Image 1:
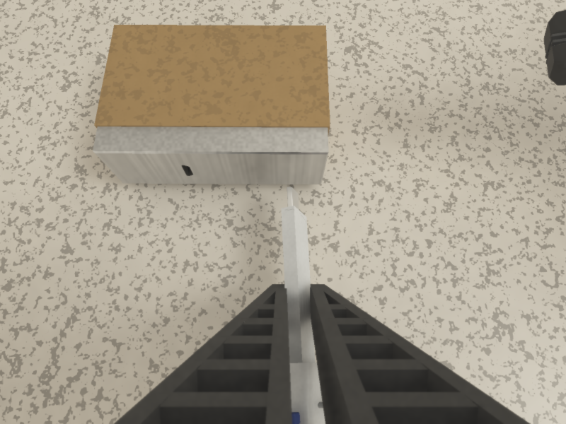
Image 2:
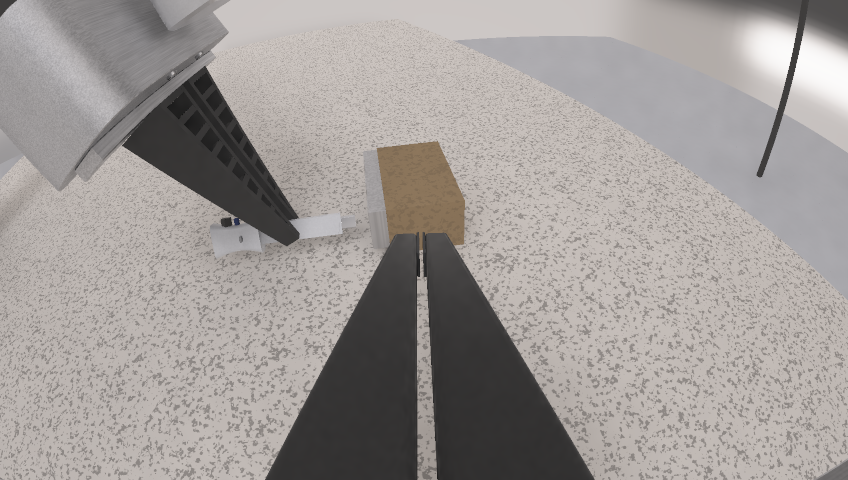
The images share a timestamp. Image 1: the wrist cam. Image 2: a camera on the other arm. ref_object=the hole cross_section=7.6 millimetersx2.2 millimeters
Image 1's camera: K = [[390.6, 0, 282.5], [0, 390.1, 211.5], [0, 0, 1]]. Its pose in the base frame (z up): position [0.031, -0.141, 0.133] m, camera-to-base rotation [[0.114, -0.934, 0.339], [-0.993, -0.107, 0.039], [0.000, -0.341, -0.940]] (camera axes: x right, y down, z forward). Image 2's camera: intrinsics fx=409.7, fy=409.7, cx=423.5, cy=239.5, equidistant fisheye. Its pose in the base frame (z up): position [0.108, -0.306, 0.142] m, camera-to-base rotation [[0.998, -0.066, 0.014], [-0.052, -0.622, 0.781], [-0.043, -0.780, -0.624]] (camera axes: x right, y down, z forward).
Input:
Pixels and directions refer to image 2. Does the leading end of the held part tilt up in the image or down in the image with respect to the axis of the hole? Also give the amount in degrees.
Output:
0 deg

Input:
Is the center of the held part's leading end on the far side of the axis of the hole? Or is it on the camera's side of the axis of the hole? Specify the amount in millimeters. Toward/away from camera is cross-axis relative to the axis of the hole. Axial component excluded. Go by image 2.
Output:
28.3 mm to the camera's side

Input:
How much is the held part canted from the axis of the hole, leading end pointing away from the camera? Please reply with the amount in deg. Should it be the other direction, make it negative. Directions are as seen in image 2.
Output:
3

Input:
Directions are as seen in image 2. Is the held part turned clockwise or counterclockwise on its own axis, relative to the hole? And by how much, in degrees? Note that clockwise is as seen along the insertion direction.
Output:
24 deg counterclockwise

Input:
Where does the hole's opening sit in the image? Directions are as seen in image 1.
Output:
(187, 170)

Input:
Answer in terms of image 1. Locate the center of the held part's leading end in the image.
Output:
(293, 190)

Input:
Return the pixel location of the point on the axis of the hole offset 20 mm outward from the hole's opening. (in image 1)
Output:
(181, 231)

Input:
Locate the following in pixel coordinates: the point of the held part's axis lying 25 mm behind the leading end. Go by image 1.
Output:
(297, 271)

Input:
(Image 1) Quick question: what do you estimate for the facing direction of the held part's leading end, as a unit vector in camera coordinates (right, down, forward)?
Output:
[-0.04, -0.93, 0.37]

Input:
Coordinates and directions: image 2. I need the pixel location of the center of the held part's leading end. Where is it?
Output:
(355, 221)

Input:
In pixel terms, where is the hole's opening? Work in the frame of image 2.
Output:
(366, 187)

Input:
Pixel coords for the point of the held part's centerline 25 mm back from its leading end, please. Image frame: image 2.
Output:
(306, 227)

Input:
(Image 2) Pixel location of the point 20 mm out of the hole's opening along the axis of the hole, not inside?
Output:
(332, 192)

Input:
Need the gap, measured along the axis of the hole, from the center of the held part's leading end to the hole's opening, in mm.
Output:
7.0

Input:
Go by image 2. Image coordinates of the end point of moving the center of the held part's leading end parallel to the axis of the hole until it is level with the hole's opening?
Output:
(369, 219)

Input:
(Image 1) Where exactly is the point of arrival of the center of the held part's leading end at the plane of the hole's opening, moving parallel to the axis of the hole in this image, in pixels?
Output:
(292, 169)
